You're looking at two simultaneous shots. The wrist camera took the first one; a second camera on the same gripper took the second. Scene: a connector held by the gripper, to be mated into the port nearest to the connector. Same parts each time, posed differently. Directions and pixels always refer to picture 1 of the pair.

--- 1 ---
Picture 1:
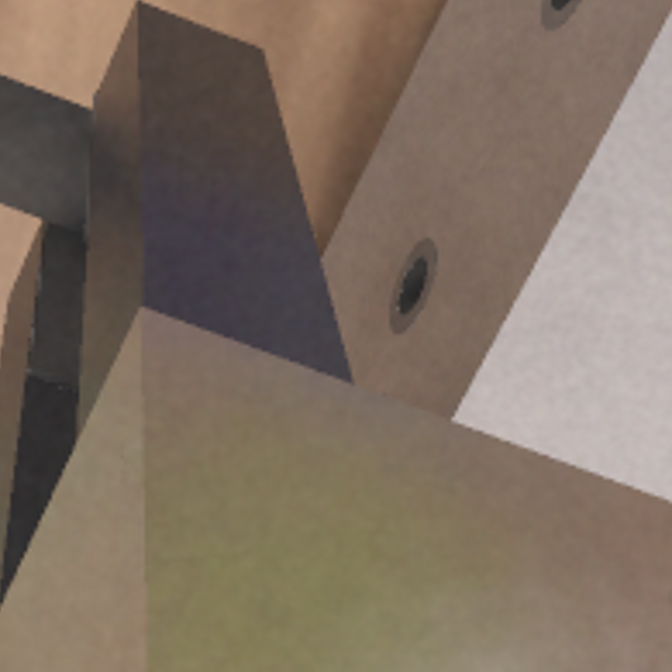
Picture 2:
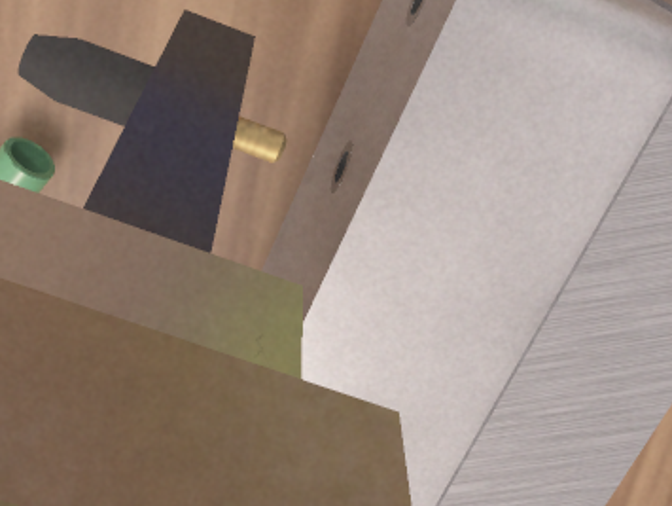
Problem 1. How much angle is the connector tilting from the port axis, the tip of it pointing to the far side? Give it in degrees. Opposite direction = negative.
1
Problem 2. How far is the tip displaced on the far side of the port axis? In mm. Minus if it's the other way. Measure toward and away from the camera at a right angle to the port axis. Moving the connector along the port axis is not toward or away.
0.8
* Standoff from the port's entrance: 10.5 mm

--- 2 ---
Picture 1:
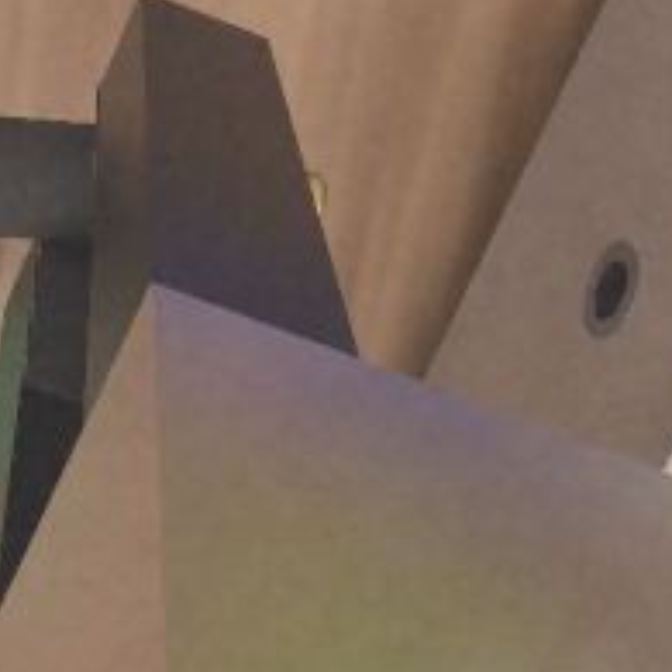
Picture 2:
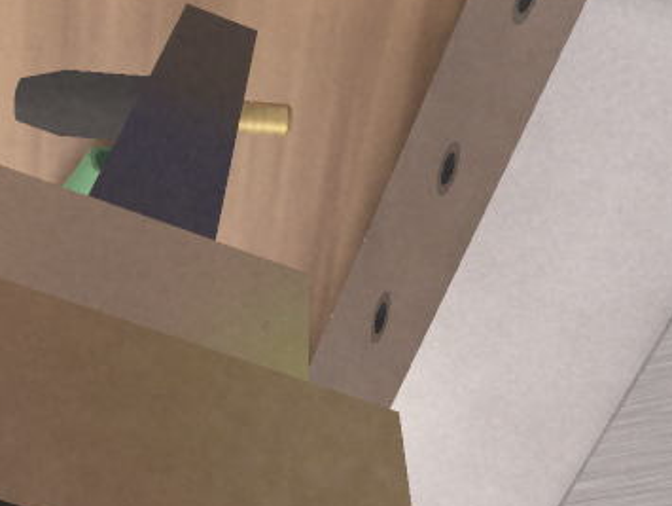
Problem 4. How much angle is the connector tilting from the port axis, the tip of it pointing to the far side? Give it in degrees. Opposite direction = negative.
-3
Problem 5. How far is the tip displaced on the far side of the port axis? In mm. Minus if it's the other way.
3.7
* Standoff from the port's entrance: 27.5 mm

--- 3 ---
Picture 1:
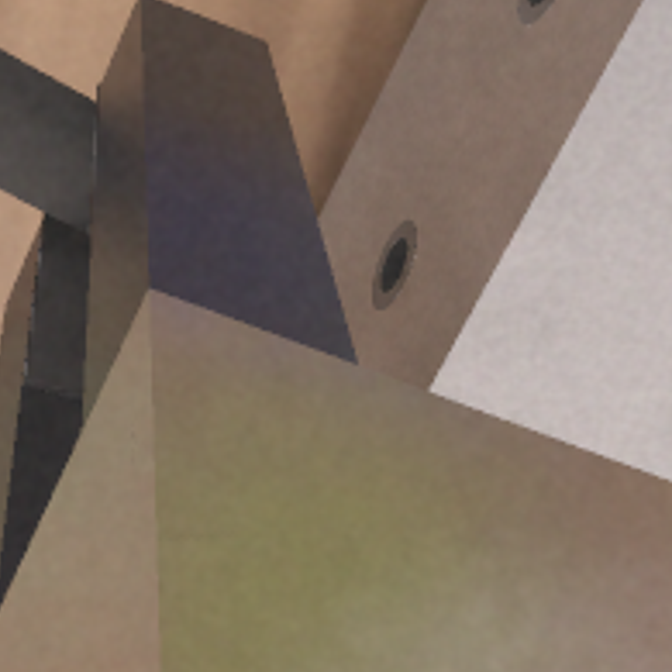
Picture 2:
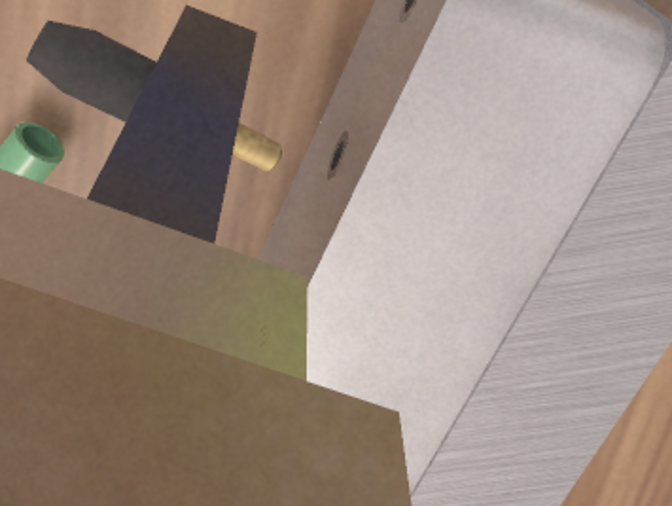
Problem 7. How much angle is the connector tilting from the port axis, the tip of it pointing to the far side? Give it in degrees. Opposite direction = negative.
15
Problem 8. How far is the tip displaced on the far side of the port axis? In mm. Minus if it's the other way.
-1.7
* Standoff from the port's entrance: 10.5 mm

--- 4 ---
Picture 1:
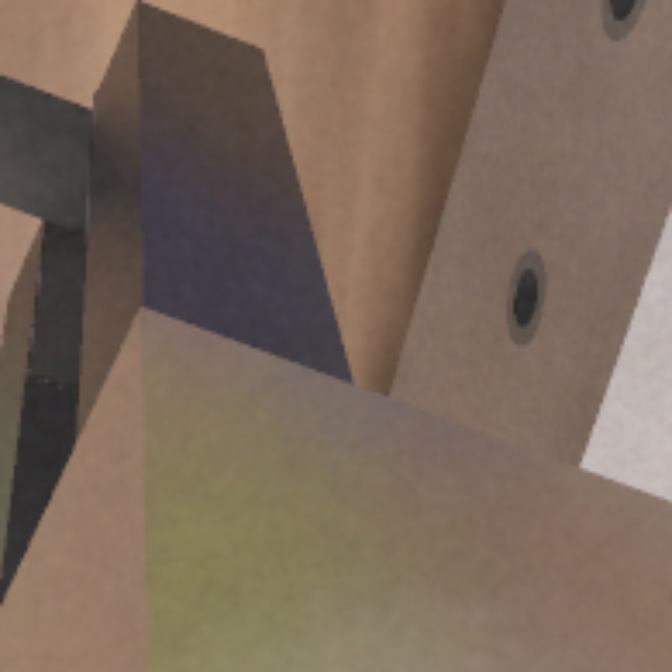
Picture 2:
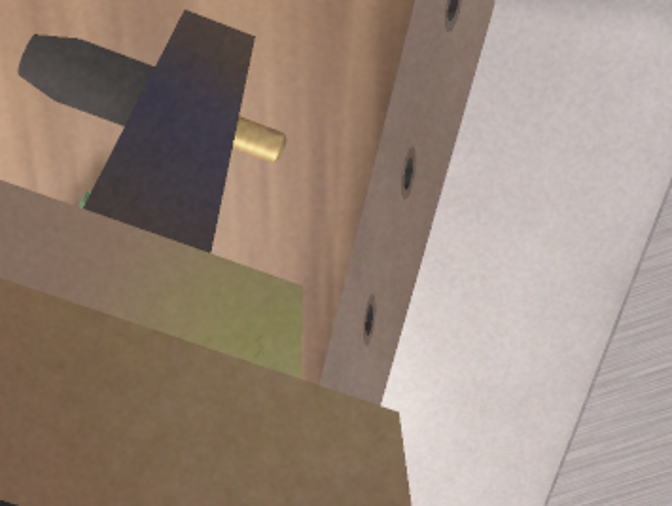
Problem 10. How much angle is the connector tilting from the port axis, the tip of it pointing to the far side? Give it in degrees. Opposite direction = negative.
3
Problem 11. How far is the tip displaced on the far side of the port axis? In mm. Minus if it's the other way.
-4.0
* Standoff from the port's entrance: 23.2 mm

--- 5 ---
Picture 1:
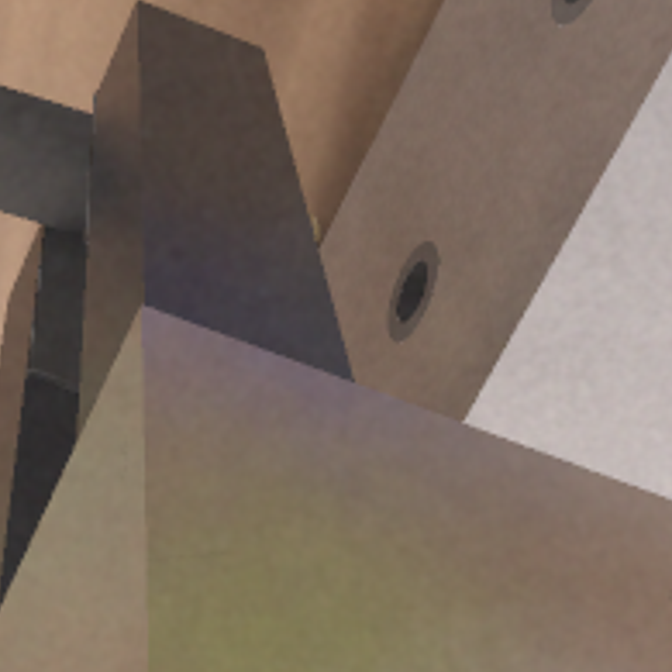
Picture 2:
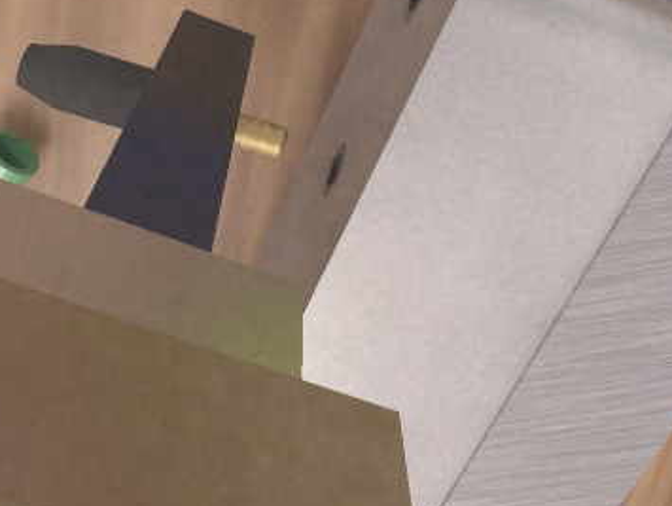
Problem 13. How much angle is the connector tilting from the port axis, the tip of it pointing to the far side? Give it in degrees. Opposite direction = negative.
-1
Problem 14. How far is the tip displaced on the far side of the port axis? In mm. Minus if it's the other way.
7.3
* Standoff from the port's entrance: 8.1 mm

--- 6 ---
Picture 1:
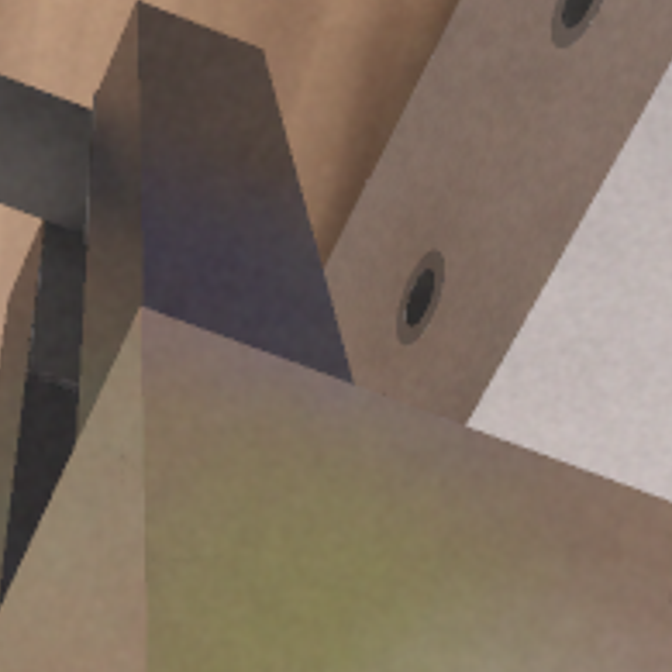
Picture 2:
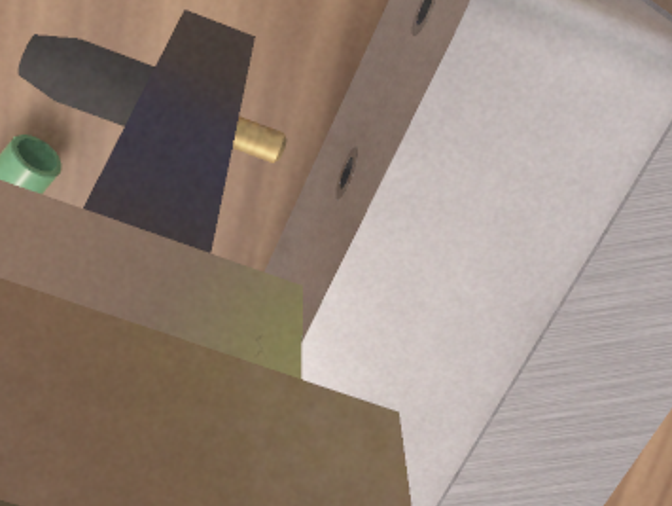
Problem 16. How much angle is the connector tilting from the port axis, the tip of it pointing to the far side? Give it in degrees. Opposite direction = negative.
0
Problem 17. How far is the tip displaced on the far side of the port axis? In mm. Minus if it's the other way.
0.0
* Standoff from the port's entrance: 11.9 mm
